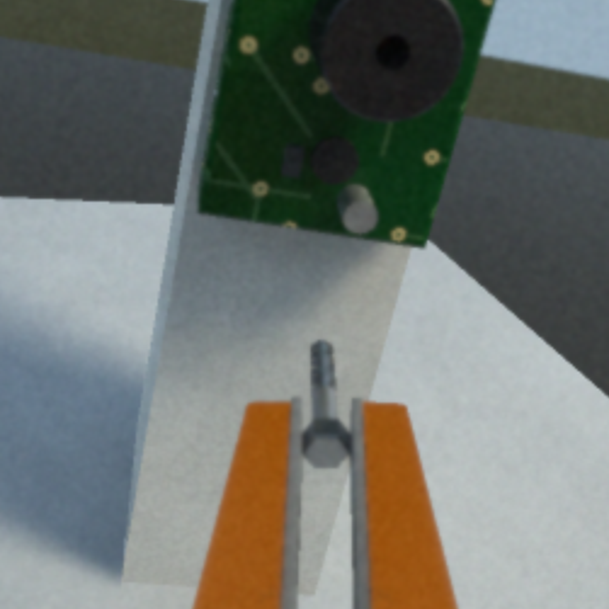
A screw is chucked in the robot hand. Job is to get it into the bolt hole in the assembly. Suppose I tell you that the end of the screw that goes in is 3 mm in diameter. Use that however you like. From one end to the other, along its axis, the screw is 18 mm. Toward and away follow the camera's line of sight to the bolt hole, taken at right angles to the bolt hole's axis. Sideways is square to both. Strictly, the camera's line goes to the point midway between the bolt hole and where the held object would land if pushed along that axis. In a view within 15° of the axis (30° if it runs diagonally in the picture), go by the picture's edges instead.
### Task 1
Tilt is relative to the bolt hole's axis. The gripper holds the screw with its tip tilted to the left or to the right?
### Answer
The tip is tilted to the right.
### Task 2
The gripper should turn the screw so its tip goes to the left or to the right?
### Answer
So the tip goes to the left.
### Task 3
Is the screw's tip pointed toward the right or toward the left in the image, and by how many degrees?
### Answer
Toward the right, 7°
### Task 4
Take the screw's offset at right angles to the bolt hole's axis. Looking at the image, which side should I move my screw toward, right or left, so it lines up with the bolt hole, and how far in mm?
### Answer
Right, 21 mm
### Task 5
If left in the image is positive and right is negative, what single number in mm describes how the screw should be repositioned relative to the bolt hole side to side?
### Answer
-21 mm
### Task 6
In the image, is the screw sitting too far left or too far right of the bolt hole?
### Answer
Left
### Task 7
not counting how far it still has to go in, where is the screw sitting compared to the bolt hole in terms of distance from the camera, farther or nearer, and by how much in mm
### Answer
farther, 30 mm
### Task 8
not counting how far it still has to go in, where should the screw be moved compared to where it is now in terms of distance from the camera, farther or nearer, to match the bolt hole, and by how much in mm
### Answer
nearer, 30 mm
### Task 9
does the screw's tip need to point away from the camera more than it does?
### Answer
yes
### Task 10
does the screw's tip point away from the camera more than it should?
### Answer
no
